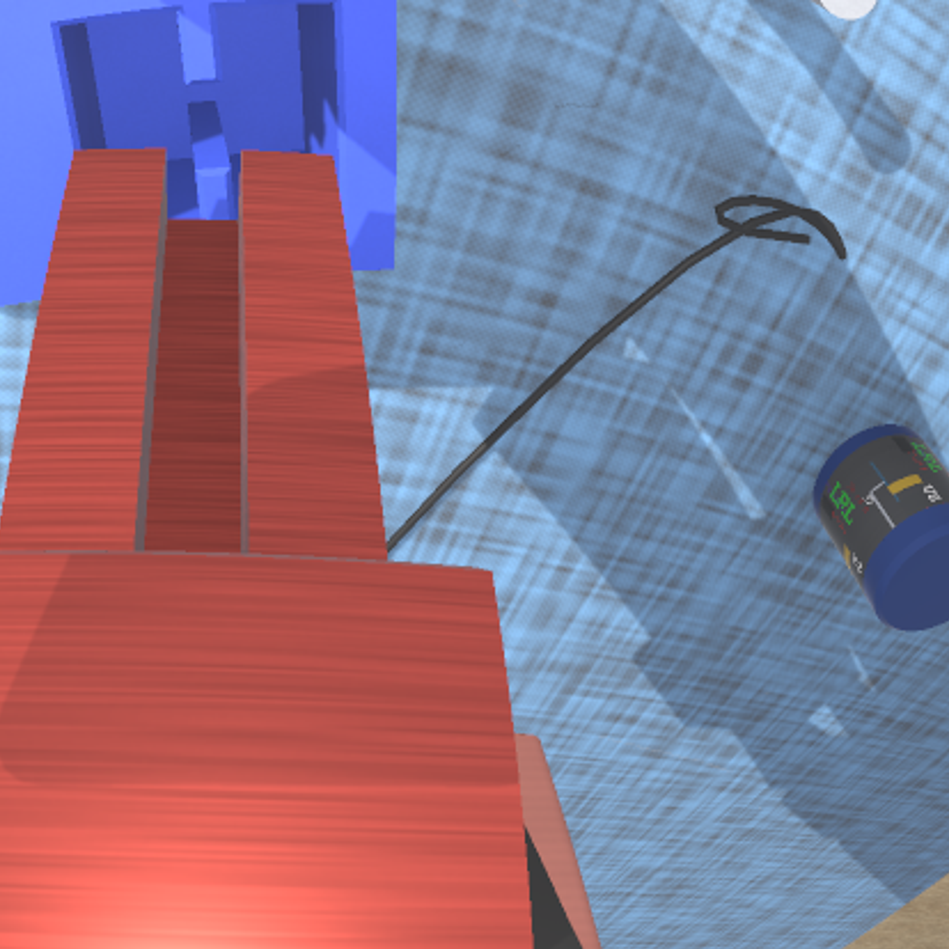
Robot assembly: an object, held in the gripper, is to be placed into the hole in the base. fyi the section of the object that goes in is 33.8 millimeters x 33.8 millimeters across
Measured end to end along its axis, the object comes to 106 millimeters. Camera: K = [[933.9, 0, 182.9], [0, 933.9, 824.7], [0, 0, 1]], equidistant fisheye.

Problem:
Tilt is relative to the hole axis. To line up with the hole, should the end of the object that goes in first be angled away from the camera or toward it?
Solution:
away
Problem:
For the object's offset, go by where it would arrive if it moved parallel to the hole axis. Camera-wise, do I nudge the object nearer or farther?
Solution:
nearer
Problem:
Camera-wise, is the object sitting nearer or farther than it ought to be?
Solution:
farther
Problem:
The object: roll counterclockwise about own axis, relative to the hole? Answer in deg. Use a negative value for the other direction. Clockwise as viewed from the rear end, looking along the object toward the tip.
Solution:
-6
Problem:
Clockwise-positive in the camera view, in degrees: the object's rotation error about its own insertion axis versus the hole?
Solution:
6°
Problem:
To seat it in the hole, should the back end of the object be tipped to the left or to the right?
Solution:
right
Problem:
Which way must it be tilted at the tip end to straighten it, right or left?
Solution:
left
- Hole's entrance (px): [209, 128]
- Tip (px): [202, 241]
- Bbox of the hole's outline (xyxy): [63, 5, 340, 248]
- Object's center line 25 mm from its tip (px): [198, 351]
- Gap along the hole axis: 12.4 mm
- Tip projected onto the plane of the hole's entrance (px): [198, 212]
